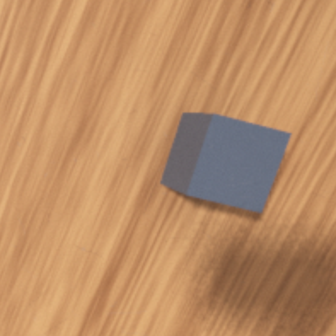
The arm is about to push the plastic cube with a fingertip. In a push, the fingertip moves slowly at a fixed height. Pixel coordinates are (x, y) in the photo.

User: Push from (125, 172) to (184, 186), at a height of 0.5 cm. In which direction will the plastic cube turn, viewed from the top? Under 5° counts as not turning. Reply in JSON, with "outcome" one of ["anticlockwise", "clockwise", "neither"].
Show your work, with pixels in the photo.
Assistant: In the photo, it goes mostly right.
The center of mass is at (220, 160). Projected to the push's height, it's at (209, 158).
The push's line passes below the center of mass.
Pushing right, below the center of mass, turns it counterclockwise.
Answer: {"outcome": "anticlockwise"}
